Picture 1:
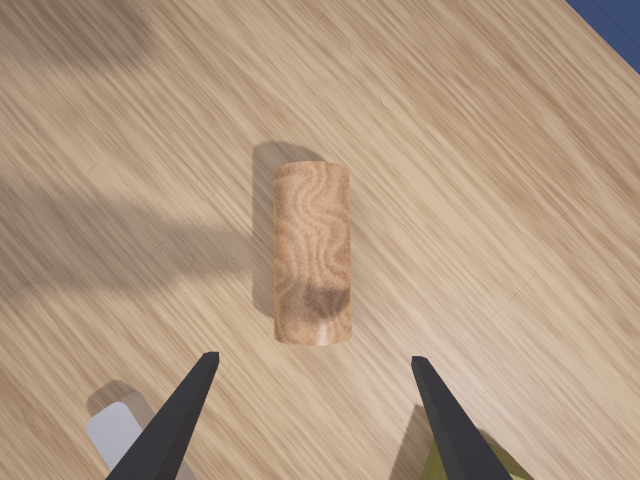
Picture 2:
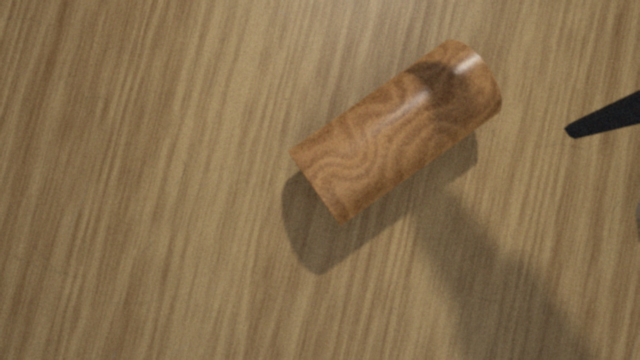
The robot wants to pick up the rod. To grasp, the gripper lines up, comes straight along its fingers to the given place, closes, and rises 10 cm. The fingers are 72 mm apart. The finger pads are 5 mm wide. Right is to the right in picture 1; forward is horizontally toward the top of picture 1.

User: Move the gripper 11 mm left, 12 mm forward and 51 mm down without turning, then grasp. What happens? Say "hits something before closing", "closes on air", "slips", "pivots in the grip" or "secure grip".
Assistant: secure grip

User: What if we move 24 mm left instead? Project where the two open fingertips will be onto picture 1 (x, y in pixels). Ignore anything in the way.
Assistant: [155, 356] and [348, 360]

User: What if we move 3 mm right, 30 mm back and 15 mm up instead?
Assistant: [212, 464] and [436, 469]

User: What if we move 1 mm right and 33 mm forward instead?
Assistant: [223, 267] and [412, 271]

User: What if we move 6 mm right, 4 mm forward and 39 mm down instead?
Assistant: [255, 324] and [399, 327]

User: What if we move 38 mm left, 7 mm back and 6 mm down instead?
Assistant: [127, 370] and [311, 374]

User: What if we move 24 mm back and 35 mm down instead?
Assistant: [241, 384] and [390, 387]

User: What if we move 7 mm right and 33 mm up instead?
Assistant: [206, 393] and [473, 399]

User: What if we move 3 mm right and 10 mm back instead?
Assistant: [227, 384] and [420, 388]
